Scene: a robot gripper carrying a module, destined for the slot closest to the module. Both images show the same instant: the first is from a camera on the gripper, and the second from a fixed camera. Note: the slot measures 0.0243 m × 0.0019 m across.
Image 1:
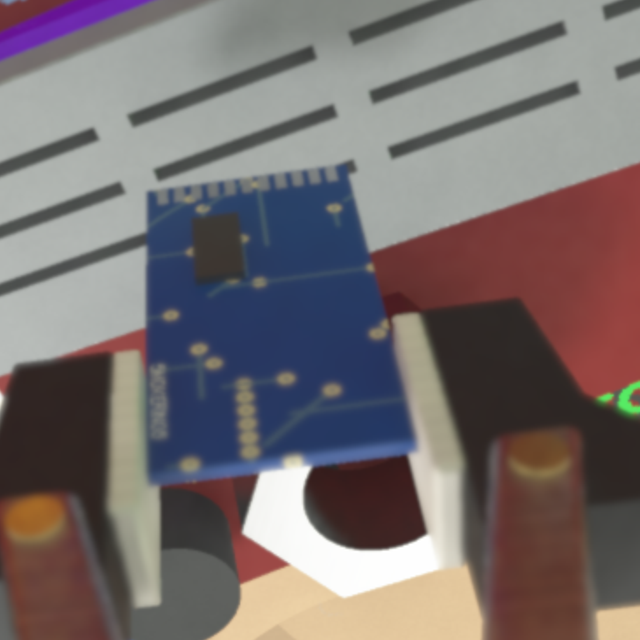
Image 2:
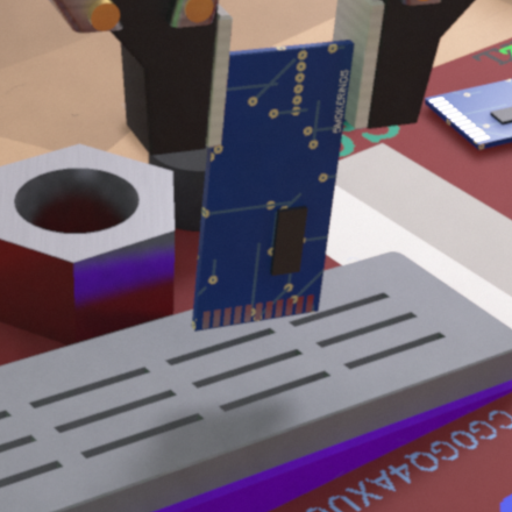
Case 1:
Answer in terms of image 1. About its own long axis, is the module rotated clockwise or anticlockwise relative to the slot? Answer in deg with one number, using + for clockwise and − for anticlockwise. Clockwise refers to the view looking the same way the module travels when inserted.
14
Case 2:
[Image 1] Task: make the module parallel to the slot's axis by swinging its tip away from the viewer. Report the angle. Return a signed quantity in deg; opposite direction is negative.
-1
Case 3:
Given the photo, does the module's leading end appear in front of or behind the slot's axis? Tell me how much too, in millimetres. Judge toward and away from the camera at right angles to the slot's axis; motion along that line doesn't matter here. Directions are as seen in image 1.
In front, 0.1 mm
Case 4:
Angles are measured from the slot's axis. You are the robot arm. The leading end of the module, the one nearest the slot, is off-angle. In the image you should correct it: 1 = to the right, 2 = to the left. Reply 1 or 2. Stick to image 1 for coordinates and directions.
1
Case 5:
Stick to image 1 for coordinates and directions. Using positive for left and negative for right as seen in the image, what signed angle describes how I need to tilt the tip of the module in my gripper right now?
-2°
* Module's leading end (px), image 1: [246, 182]
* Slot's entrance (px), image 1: [244, 143]
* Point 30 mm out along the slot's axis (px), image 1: [250, 271]
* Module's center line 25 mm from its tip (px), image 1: [260, 295]
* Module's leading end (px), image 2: [255, 319]
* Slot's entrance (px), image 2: [248, 368]
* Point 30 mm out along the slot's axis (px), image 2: [269, 222]
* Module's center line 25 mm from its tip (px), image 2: [269, 196]
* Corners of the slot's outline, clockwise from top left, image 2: [191, 382], [296, 348], [303, 353], [197, 388]
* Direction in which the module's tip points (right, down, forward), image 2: [-0.08, 0.84, 0.54]
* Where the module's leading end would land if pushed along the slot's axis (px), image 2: [248, 368]
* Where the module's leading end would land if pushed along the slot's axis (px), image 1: [244, 142]
